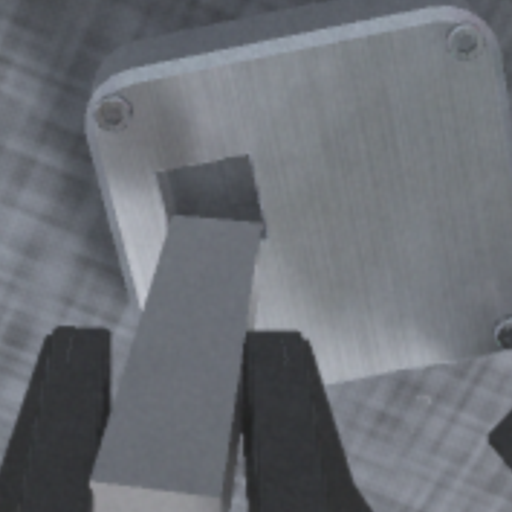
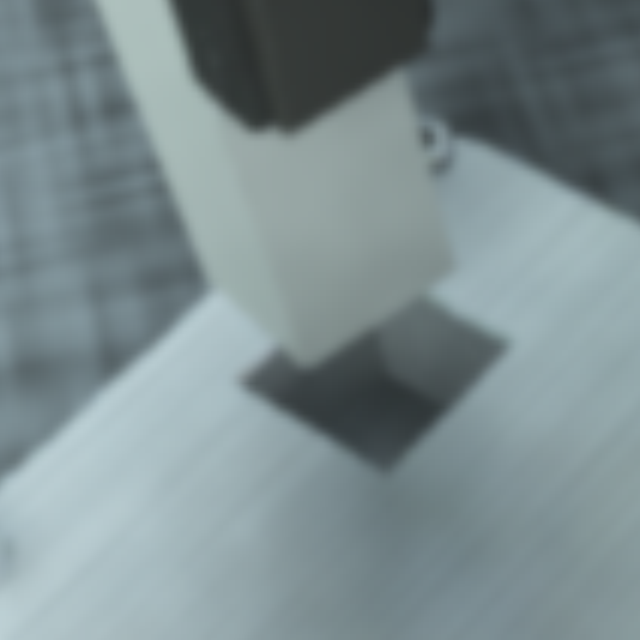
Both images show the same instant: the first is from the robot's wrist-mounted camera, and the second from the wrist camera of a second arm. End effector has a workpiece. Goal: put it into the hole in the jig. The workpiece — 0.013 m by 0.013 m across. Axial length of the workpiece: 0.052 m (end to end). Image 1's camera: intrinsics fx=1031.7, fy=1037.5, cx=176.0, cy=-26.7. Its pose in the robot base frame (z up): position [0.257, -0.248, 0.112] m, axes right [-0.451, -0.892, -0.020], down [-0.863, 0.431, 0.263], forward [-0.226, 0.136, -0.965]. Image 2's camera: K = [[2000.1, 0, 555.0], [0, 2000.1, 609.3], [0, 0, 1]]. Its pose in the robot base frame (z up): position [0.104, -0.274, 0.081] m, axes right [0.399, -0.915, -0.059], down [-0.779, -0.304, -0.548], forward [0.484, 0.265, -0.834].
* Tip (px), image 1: (215, 258)
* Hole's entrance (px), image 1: (211, 207)
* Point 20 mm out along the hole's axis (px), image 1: (213, 277)
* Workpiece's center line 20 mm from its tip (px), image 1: (197, 343)
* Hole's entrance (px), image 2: (374, 360)
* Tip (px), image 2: (331, 276)
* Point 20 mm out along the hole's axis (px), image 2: (335, 168)
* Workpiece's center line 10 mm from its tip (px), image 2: (294, 166)
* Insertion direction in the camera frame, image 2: [0.06, 0.55, 0.83]
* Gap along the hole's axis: 11.3 mm
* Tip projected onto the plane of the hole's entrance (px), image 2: (354, 379)
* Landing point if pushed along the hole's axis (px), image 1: (214, 220)

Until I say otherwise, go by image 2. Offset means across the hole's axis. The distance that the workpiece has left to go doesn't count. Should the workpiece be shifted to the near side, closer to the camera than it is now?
No

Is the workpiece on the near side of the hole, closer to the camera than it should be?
Yes

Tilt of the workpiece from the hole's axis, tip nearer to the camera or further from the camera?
Nearer

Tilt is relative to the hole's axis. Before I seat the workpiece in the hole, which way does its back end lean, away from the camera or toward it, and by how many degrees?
Away from the camera, by 6.2 degrees.

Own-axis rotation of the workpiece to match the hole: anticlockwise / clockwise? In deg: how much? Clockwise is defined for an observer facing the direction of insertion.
Anticlockwise, 13.4 degrees

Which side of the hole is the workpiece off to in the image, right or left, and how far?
Left, 1.8 mm

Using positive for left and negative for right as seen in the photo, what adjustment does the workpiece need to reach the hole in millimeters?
-1.8 mm
